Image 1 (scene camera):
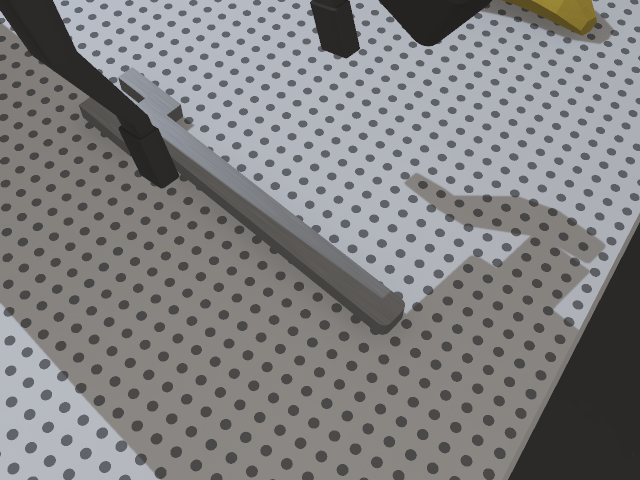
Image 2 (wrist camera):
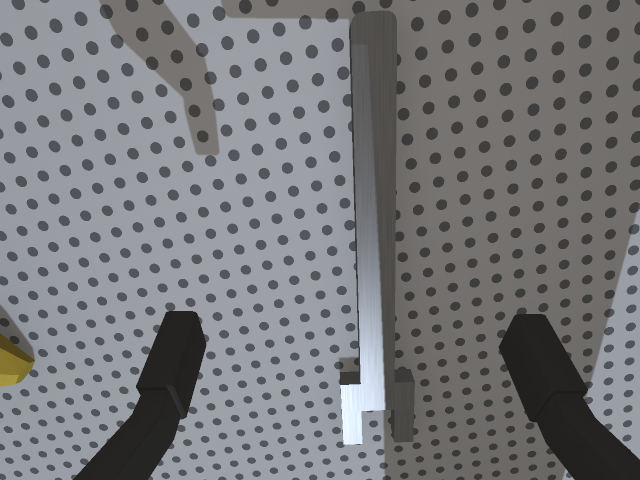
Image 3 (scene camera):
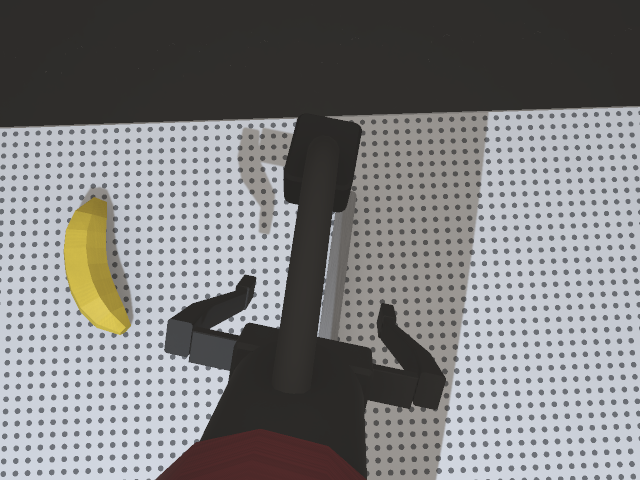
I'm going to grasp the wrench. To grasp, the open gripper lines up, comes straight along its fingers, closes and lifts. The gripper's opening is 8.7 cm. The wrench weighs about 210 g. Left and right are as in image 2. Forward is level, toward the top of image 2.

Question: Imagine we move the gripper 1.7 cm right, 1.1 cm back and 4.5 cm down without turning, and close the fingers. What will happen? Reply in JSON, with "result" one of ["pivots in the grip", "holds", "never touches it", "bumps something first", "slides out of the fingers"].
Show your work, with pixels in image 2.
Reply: Open fingertips: [278, 291] and [491, 293]
Their height above the table: 0.8 cm
Way in: clear.
The fingers overlap it by 0.3 cm from their tips.
Width at the pads: 1.5 cm
Once gripped, the pads press on it about 5° from head-on.
Weight: about 210 g
Center of mass: [375, 282]
The pads can hold that.
Answer: {"result": "holds"}

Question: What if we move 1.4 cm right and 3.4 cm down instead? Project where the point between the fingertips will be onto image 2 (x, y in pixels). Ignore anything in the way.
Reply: [384, 279]

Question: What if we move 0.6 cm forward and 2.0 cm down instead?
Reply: [349, 281]

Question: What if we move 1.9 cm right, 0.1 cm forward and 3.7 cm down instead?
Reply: [397, 274]
